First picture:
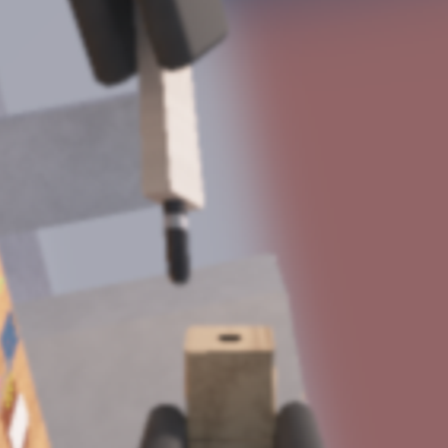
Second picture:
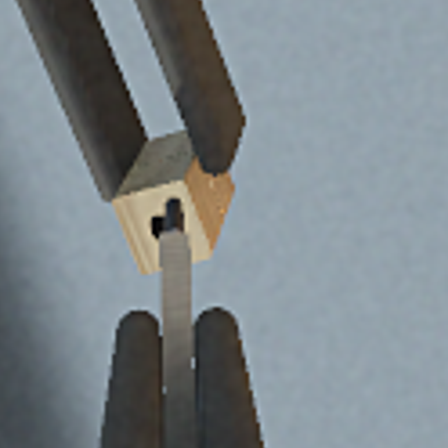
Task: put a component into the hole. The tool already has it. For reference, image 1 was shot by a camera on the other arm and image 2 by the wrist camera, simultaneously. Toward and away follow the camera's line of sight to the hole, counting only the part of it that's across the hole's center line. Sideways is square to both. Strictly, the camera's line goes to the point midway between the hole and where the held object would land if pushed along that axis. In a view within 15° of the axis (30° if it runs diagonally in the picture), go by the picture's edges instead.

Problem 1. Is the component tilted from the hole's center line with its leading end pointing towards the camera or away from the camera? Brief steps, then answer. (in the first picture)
If it were straight, the component would be seen about 79° from end-on
It's seen about 102° from end-on
Its tail end leans 102 - 79 = 23° away from the camera, so its leading end points towards the camera
Final answer: towards

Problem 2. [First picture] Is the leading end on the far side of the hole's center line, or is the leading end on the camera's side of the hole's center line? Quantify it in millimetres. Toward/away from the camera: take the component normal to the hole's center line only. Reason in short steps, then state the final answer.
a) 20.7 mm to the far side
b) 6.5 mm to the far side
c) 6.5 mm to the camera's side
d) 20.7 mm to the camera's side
The first picture: leading end at (179, 283), hole at (229, 338)
The second picture: leading end at (173, 202), hole at (161, 228)
Let g be the gap along the axis, d the offset away from the first picture's camera, and s the offset to the right in the first picture
s ≈ -6.3 mm
In the first picture it looks 6.9 mm out along the axis: 0.97 g + 0.25 d + 0.01 s = 6.9
In the second picture it looks -0.1 mm across the axis (right is positive): 0.7 d - 0.71 s = -0.1
Solving: g = 8.9 mm, d = -6.5 mm
Final answer: c

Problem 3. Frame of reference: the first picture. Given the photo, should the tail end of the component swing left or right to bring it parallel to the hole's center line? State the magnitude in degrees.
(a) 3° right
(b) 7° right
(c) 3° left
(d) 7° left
a
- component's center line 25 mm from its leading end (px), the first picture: (167, 97)
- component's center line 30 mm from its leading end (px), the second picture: (179, 385)
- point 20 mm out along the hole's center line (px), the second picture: (131, 294)
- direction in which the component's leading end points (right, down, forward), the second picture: [-0.02, -0.64, 0.77]
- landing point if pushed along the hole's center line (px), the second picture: (185, 177)
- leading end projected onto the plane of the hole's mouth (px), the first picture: (181, 351)
